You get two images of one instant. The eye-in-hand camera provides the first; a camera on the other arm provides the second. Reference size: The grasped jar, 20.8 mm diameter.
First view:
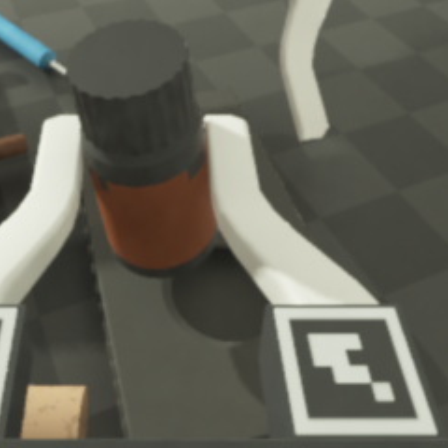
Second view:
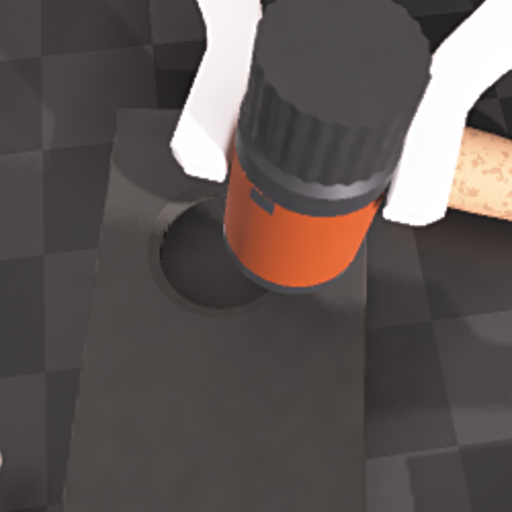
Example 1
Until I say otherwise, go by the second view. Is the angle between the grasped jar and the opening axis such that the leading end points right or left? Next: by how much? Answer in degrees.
9 degrees left
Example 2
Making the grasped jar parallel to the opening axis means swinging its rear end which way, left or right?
left
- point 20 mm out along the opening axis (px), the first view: [233, 214]
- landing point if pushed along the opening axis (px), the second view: [291, 271]
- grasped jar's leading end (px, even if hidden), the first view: [164, 236]
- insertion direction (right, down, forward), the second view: [-0.02, 0.40, 0.92]
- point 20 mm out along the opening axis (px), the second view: [209, 187]
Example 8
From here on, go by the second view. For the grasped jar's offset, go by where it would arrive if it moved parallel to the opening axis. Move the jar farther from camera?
Yes
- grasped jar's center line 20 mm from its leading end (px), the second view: [309, 170]
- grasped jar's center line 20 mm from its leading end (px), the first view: [149, 163]
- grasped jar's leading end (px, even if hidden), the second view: [289, 238]
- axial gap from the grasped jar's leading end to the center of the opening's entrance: 12.4 mm
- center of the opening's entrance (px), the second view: [223, 246]
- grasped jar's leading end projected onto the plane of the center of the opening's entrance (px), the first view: [164, 279]
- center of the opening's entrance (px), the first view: [227, 286]
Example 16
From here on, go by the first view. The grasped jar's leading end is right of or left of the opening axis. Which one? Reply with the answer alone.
left
